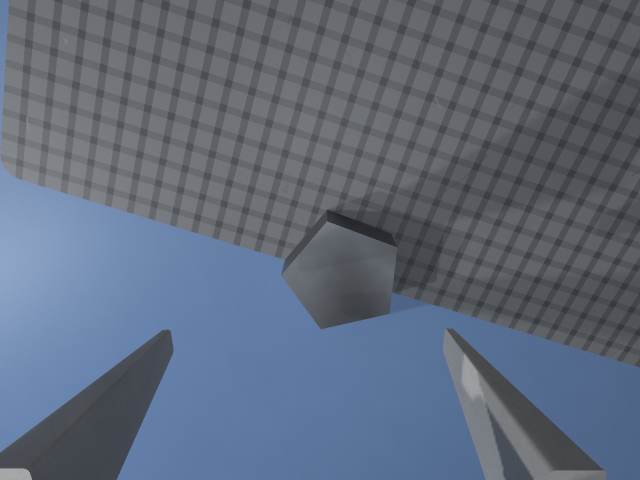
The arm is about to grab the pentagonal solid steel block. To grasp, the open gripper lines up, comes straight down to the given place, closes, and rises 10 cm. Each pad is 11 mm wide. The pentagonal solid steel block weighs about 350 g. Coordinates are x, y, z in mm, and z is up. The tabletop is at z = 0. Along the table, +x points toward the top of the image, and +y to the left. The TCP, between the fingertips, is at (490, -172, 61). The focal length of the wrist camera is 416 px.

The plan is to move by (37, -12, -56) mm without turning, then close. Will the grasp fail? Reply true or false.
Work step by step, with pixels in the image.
Open fingertips: (226, 214) and (445, 212)
Their height above the table: 5 mm
Way in: clear.
The fingers overlap it by 15 mm from their tips.
They meet a corner or a slope.
That's too steep for friction to hold.
Answer: true
